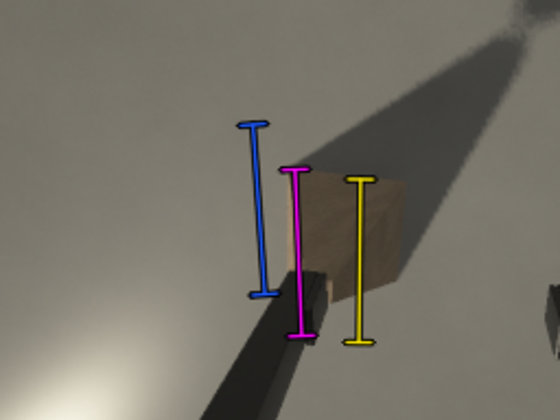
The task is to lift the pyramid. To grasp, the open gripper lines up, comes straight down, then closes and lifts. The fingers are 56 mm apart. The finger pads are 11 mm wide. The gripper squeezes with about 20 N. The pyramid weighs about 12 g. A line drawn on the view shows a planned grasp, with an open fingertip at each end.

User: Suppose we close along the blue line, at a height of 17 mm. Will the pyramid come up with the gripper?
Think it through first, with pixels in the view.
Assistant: Open fingertips: [264, 294] and [252, 124]
Way in: clear.
Between the pads: nothing. They close 4 mm to the side of it.
Answer: No.
